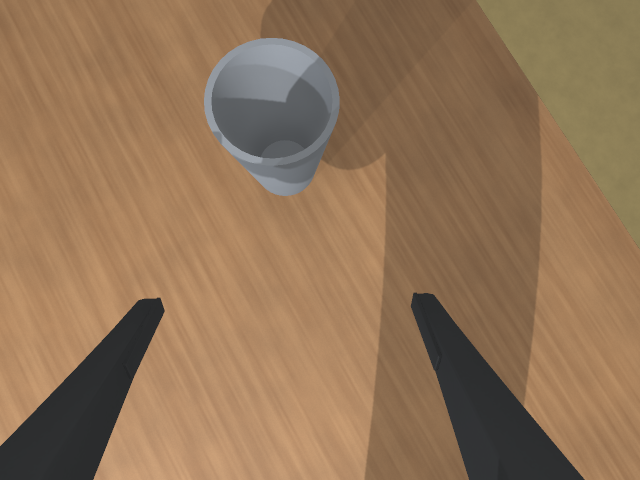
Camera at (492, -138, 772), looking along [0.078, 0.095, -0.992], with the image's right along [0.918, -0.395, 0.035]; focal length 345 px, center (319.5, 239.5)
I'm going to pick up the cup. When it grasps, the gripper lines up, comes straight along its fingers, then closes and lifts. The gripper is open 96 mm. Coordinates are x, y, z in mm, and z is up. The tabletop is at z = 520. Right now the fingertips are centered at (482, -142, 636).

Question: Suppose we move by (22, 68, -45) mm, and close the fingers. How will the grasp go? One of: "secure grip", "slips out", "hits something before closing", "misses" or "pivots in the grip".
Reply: slips out

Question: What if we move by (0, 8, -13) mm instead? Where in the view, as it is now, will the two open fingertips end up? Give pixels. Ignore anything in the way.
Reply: (169, 285) and (395, 281)

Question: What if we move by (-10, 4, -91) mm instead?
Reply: (205, 295) and (354, 292)

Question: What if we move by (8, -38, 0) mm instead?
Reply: (219, 389) and (472, 382)

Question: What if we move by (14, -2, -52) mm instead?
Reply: (230, 290) and (408, 286)
